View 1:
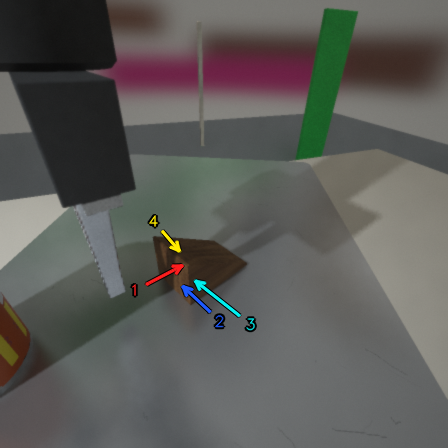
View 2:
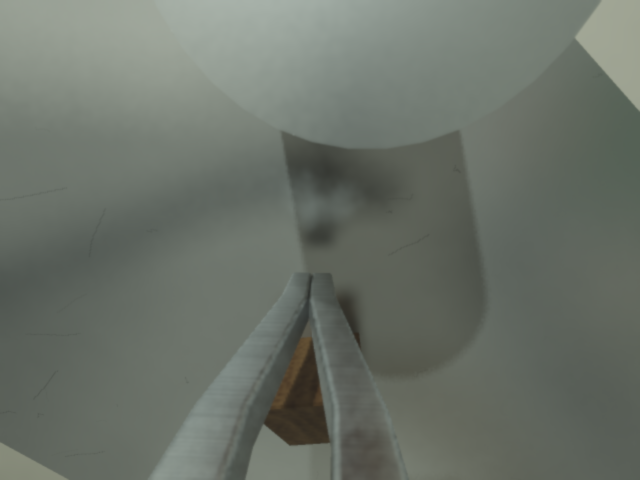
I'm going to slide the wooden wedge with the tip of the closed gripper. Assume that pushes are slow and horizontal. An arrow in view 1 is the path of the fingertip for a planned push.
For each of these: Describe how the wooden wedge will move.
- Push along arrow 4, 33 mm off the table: It slides, and turns counterclockwise by about 15° (seen from above).
